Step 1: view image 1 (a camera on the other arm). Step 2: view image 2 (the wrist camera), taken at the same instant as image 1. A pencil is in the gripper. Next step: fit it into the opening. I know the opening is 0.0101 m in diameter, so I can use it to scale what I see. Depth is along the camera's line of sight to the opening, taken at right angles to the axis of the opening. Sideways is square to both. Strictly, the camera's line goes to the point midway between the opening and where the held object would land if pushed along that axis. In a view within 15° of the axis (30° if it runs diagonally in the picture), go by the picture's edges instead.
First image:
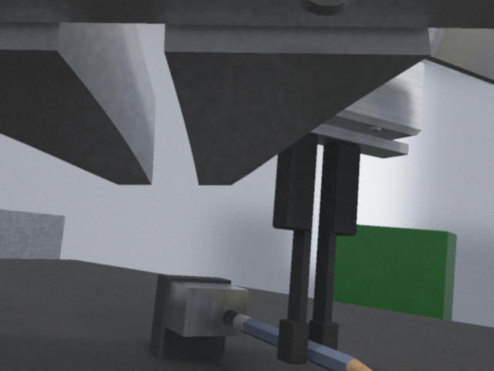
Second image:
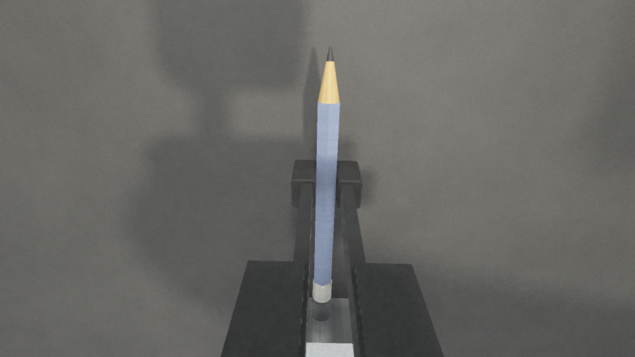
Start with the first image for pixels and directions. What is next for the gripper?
It's lined up and straight, so slide it straight in.
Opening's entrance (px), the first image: (230, 318)
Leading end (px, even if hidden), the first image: (239, 322)
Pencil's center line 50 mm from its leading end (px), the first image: (289, 342)
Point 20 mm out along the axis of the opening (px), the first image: (247, 325)
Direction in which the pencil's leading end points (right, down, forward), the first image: [-0.49, 0.04, 0.87]
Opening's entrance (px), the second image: (321, 313)
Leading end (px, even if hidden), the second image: (321, 297)
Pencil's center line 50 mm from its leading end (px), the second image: (324, 209)
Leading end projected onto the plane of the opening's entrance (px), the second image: (321, 313)
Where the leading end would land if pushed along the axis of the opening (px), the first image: (230, 318)
